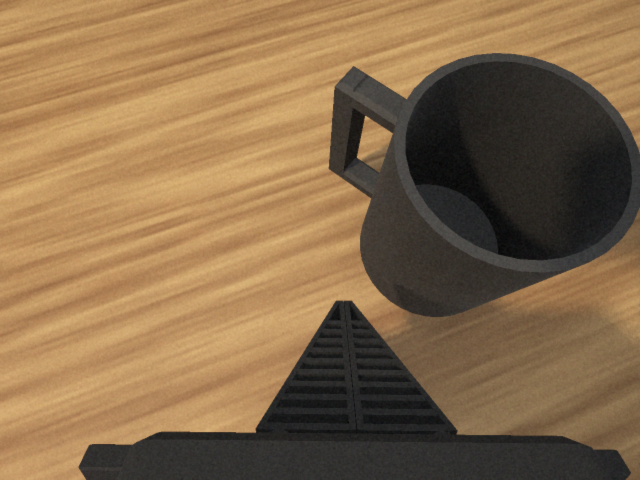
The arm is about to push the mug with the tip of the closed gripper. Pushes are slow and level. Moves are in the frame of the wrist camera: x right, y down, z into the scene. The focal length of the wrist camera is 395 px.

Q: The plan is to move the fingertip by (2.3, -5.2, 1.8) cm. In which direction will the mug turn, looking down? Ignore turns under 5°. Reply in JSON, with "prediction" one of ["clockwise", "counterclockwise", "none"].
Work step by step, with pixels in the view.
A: The push goes from (342, 315) to (396, 177).
In the view, it goes mostly up.
The center of mass is at (444, 209). Projected to the push's height, it's at (460, 190).
The push's line passes left of the center of mass.
Pushing up, left of the center of mass, turns it clockwise.
Answer: {"prediction": "clockwise"}
